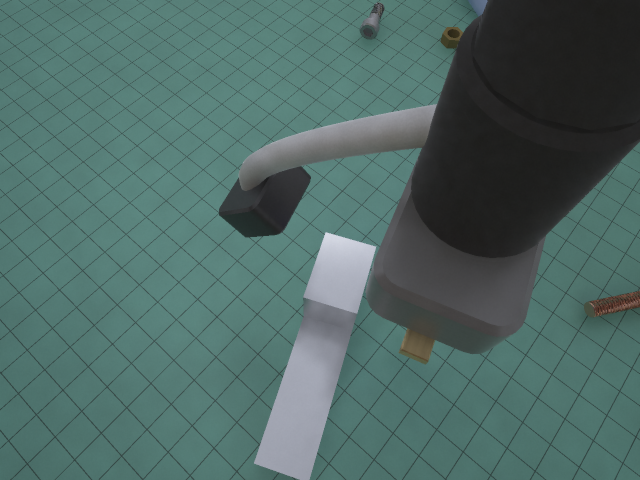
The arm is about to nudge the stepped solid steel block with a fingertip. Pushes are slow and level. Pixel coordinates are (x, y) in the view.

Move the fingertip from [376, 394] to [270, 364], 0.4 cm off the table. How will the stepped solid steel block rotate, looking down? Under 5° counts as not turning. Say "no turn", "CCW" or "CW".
CW
